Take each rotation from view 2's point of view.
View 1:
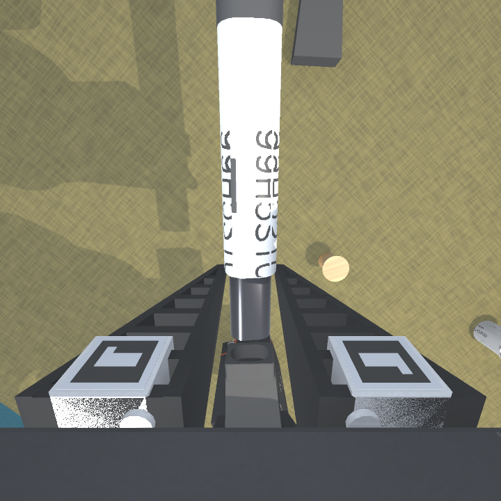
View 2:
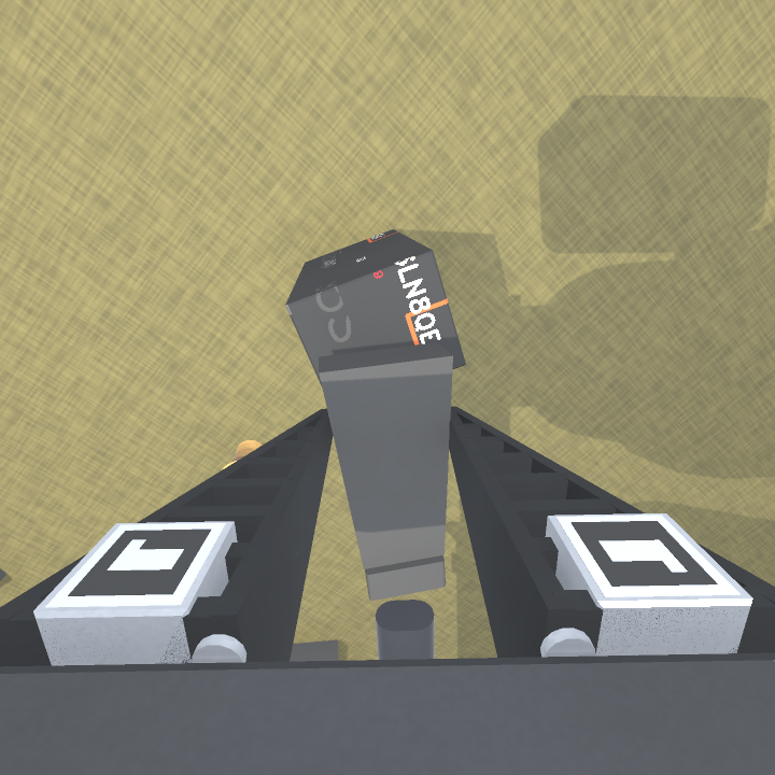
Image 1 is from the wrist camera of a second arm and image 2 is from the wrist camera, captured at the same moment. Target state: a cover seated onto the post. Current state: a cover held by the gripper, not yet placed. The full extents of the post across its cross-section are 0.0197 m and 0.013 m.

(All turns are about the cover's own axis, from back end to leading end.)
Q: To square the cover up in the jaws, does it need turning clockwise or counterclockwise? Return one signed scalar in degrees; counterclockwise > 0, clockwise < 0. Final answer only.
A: -9
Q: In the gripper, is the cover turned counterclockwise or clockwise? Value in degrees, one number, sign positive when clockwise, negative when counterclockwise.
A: -9
